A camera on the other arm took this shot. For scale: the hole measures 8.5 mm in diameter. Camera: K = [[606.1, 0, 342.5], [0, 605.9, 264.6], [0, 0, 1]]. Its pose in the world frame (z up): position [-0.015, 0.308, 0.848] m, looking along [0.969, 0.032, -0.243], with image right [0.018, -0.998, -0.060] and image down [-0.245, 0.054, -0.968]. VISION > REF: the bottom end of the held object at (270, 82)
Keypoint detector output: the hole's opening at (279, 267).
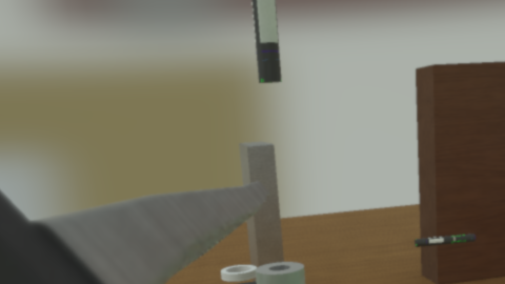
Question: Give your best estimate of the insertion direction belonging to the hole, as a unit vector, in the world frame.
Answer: [0.00, 0.00, -1.00]
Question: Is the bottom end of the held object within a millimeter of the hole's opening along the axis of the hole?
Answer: No
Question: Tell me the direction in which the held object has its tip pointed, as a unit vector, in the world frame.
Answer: [0.00, 0.01, -1.00]
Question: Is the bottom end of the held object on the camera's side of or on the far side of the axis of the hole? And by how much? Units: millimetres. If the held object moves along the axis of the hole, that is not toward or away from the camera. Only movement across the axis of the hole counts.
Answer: Camera's side, 1.3 mm
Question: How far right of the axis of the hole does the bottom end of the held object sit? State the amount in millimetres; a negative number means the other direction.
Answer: +2.5
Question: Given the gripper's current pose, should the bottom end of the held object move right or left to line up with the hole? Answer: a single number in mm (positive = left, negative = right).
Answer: +2.5
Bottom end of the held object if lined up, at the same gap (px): (263, 82)
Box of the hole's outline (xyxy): [268, 265, 290, 270]
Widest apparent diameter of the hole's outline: 22 px
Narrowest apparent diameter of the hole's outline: 5 px
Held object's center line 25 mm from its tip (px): (264, 7)
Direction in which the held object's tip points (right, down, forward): [0.05, 0.97, 0.24]
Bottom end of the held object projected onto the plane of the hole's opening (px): (286, 268)
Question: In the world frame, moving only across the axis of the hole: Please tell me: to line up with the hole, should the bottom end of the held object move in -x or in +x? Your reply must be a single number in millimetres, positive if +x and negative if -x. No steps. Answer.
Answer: +0.9
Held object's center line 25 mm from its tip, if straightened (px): (263, 7)
